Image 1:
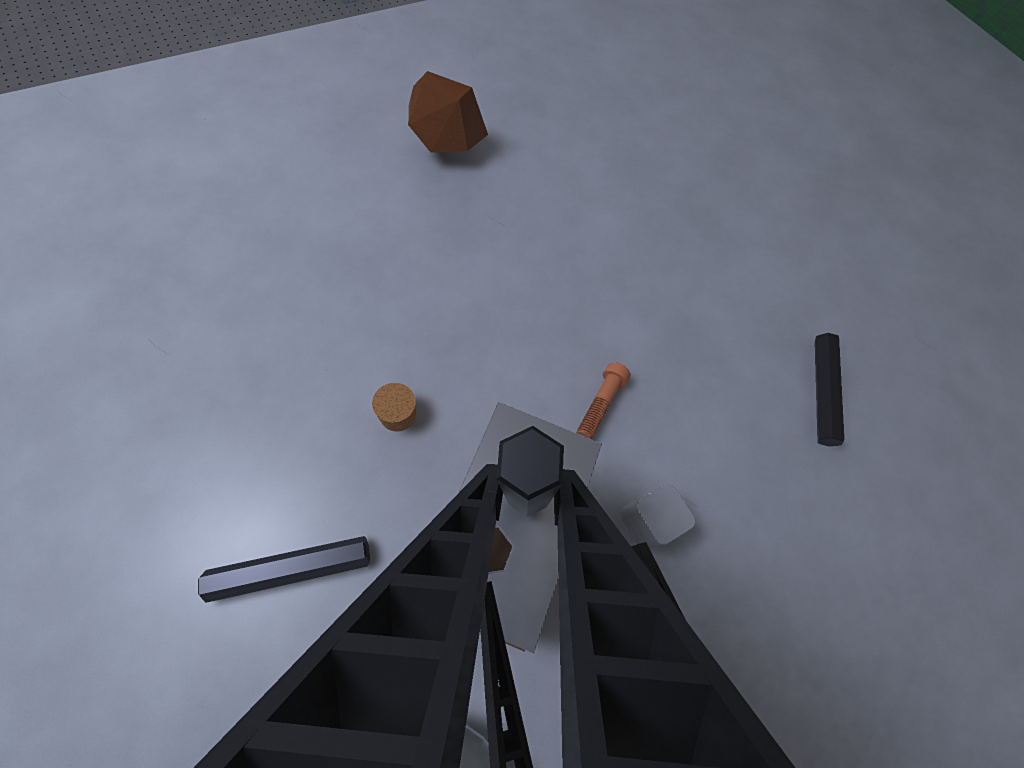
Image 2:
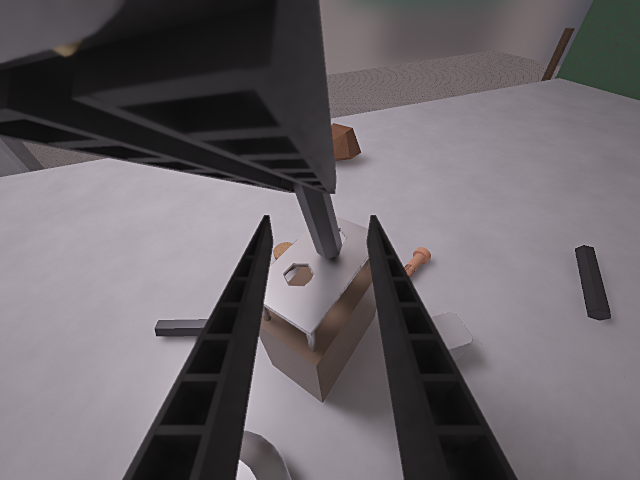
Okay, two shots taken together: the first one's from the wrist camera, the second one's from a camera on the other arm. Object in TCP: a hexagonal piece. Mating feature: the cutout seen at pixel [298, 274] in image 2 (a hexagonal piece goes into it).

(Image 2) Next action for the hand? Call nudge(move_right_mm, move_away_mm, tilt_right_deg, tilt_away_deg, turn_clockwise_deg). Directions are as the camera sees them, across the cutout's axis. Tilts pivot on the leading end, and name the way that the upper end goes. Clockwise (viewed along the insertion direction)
nudge(-22.0, -15.4, 9, 3, 17)
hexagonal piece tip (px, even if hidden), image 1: (528, 495)
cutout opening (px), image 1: (489, 549)
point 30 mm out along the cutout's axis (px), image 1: (495, 542)
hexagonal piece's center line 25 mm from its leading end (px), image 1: (528, 489)
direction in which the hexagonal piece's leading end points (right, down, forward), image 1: [0.03, 0.29, 0.96]
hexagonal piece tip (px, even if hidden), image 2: (329, 249)
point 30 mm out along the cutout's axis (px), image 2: (292, 241)
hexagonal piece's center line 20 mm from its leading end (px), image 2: (323, 229)
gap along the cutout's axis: 3 mm
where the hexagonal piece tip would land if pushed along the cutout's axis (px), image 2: (330, 253)
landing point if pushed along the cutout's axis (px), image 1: (527, 496)
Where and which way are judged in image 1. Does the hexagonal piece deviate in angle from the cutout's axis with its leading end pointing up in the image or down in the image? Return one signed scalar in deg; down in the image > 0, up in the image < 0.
-6
